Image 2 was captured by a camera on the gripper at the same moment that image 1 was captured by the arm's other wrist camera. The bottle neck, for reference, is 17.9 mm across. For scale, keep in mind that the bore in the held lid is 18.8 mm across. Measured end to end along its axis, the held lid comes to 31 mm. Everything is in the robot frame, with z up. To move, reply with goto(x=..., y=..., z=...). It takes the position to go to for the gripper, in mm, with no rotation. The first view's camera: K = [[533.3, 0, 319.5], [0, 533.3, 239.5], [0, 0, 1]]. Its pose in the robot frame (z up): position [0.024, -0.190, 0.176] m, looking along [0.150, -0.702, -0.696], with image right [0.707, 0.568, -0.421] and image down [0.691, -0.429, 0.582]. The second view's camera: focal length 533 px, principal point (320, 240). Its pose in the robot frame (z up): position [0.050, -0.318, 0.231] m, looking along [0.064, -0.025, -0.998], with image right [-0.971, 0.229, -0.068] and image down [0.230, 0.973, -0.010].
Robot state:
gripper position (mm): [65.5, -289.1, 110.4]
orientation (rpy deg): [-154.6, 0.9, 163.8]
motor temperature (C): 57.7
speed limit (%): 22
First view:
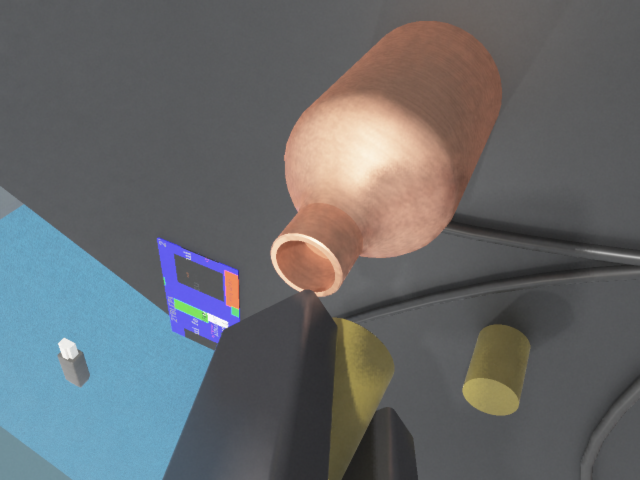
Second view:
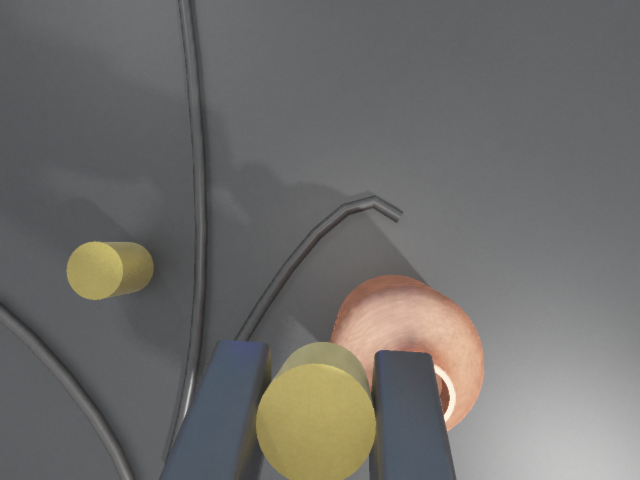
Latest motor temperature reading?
57.7 C

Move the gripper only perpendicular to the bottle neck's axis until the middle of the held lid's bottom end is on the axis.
goto(x=42.8, y=-281.1, z=110.4)
